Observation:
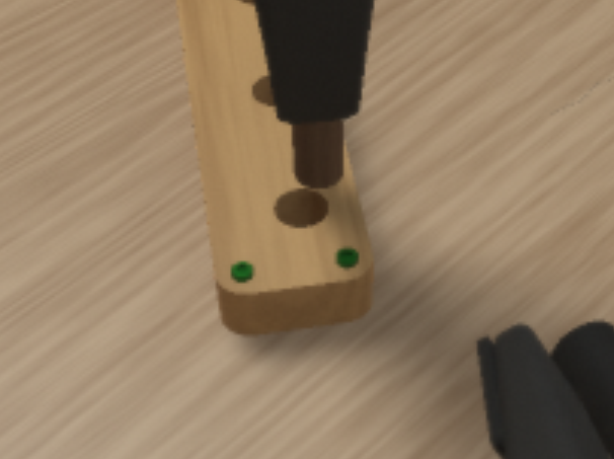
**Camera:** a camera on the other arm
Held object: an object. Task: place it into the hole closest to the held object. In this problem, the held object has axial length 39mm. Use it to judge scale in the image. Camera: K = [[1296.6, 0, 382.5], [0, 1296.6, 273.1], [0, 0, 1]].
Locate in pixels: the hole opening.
(301, 208)
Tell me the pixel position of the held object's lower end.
(318, 171)
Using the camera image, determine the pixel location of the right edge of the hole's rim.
(328, 206)
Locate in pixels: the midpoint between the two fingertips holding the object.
(311, 78)
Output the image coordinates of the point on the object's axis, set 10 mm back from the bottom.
(317, 136)
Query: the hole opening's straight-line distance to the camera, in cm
27.4 cm
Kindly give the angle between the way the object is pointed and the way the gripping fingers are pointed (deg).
0
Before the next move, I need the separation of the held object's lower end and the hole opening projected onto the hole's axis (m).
0.006
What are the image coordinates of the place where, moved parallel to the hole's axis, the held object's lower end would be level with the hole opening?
(319, 192)
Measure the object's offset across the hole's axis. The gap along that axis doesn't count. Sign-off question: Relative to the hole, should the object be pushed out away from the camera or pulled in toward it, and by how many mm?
In toward the camera, 4 mm
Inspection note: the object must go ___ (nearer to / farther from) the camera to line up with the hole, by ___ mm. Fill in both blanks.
Nearer to, 4 mm
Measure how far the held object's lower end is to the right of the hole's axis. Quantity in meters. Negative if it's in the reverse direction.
+0.004
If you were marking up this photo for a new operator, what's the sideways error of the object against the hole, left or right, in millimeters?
Right, 4 mm
